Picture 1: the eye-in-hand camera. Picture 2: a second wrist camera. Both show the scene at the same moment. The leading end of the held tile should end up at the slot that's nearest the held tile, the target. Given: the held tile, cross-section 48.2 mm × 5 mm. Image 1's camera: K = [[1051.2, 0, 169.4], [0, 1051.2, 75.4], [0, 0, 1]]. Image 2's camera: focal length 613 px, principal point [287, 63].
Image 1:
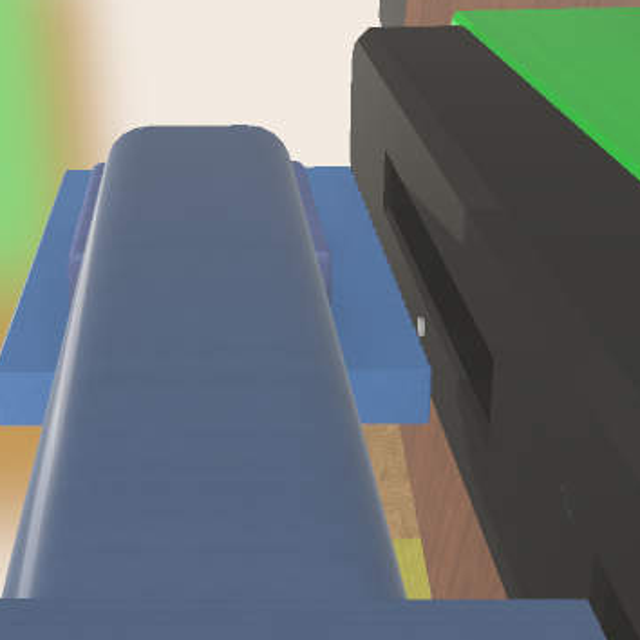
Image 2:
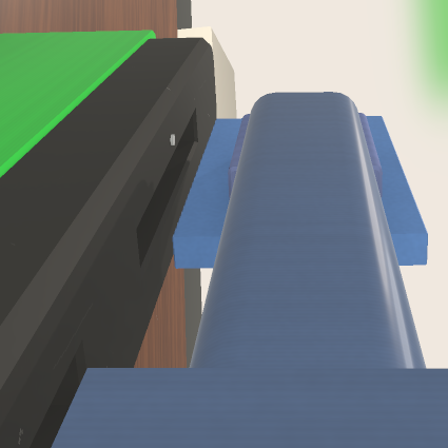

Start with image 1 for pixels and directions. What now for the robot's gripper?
Shift the held tile 0.8 mm away from the camera. Then slide it straight in.
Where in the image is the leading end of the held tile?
[382, 268]
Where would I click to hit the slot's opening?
[425, 266]
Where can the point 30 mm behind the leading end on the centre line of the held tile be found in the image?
[94, 271]
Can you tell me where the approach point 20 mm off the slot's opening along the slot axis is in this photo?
[233, 268]
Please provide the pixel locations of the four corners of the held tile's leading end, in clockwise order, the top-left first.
[350, 166], [432, 369], [430, 423], [349, 203]
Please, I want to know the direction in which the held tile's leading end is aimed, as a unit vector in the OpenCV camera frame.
[1.00, -0.02, -0.03]
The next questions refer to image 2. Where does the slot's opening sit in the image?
[174, 175]
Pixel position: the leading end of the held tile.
[199, 178]
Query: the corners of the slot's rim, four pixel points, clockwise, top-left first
[195, 111], [197, 140], [142, 274], [138, 230]
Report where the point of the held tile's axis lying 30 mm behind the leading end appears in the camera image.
[366, 175]
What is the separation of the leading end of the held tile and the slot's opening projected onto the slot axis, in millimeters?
4.6 mm
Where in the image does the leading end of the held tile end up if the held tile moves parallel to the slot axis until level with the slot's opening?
[173, 178]
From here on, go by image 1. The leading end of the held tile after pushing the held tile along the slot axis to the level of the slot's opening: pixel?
[427, 267]
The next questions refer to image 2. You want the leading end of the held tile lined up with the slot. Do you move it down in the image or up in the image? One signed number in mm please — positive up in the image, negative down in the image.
0.5
